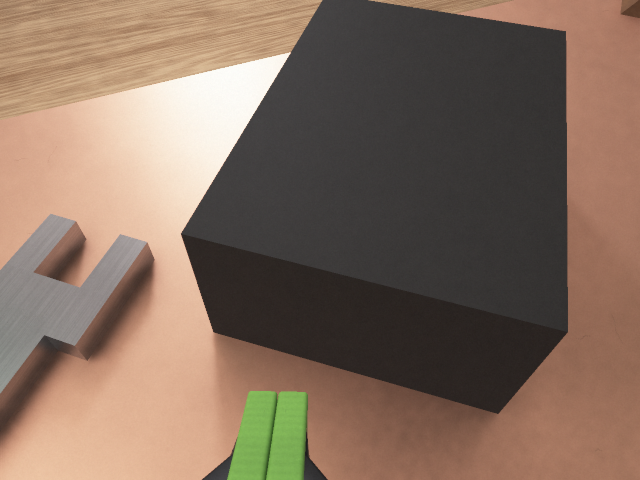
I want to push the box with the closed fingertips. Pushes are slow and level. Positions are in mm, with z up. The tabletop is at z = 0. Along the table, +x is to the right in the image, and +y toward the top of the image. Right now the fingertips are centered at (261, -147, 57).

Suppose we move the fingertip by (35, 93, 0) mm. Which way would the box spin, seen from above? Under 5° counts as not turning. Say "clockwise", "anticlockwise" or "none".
none

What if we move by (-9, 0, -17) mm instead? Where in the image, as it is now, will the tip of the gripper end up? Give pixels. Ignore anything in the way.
(248, 439)

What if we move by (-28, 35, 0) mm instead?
(190, 304)
